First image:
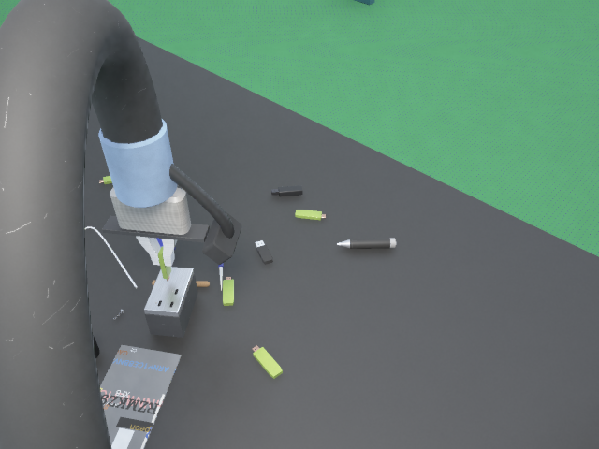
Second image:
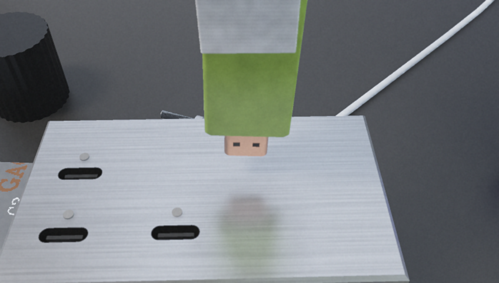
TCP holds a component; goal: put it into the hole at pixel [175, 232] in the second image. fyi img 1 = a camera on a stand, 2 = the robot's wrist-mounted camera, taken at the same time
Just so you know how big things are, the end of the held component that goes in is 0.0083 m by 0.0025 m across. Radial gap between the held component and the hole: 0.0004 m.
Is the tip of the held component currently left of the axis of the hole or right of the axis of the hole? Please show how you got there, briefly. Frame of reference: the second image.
Tip at (245, 152), hole at (175, 232)
Gap along the axis ≈ 7.2 mm
Pushed straight in, it lands at (245, 176)
Its miss has a component of 74.9 px right
Scale that way ≈ 5.16 px/mm
Offset = 74.9 / 5.16 = 14.5 mm
Answer: Right

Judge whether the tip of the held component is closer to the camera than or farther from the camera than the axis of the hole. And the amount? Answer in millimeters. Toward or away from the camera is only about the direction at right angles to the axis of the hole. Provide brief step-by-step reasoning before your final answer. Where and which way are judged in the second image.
The second image: tip at (245, 152), hole at (175, 232)
The first image: tip at (168, 278), hole at (176, 291)
Let g be the gap along the axis, d the offset away from the second image's camera, and s the offset to the right in the second image
s ≈ 14.5 mm
In the second image it looks 12.2 mm out along the axis: 0.57 g + 0.81 d - 0.11 s = 12.2
In the first image it looks -6.4 mm across the axis (right is positive): -0.94 d + 0.33 s = -6.4
Solving: g = 7.3 mm, d = 11.9 mm
Answer: Farther, 11.9 mm

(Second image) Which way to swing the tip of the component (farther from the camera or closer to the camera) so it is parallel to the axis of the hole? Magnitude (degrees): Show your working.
If it were straight, the component would be seen about 43° from end-on
It's seen about 44° from end-on
Its tail end leans 44 - 43 = 1° farther from the camera, so its tip points closer to the camera
Answer: Farther, 1°

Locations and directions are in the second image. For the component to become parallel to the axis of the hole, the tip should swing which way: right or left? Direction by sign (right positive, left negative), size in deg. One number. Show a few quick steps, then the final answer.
Tip at (245, 152)
20 mm back along its center line: (250, 67)
If it were straight, that would be at (244, 69)
The difference has a component of 5.5 px right
At about 6.02 px/mm, that's 5.5 / 6.02 = 0.9 mm
Its tail end leans asin(0.9 / 20) = 3° that way, so its tip points left
Answer: 3

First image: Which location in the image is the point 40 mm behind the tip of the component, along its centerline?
(163, 255)

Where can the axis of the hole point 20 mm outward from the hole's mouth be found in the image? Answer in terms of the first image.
(174, 280)

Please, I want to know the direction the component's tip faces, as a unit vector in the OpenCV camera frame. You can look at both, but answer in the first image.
[0.00, 0.77, 0.64]

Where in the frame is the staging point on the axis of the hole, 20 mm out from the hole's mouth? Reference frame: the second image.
(161, 159)

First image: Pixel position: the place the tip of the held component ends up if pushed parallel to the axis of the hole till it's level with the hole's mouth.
(169, 282)

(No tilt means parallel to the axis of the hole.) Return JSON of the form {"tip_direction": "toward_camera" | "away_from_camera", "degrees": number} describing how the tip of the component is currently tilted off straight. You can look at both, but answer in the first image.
{"tip_direction": "toward_camera", "degrees": 3}

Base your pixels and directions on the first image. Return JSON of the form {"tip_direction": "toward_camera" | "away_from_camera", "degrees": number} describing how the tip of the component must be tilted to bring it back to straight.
{"tip_direction": "away_from_camera", "degrees": 3}
